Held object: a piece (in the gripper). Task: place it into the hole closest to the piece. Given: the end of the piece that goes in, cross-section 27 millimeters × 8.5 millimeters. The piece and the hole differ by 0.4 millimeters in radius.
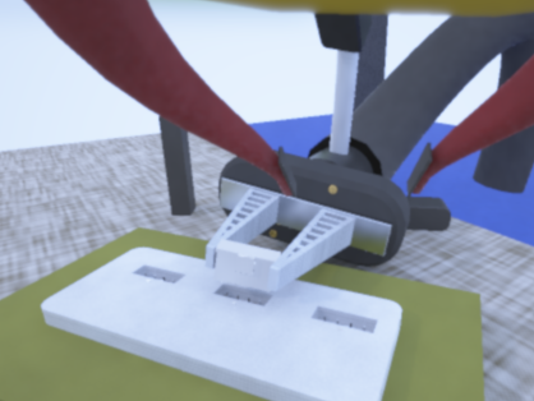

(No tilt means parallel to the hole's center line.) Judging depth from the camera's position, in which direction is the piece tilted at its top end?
Toward the camera's position

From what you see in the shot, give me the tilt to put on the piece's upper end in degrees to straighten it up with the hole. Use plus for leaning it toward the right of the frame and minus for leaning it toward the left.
-11°

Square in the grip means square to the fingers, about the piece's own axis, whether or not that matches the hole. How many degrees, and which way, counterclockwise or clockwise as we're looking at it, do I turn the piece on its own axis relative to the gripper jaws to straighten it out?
15 degrees clockwise

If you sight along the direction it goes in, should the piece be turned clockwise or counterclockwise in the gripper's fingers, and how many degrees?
Clockwise, 15 degrees

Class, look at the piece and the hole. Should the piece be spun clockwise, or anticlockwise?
clockwise

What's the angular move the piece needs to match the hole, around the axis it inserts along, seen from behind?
17 degrees clockwise

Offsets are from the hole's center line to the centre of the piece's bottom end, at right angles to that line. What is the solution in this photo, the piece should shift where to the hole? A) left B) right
A
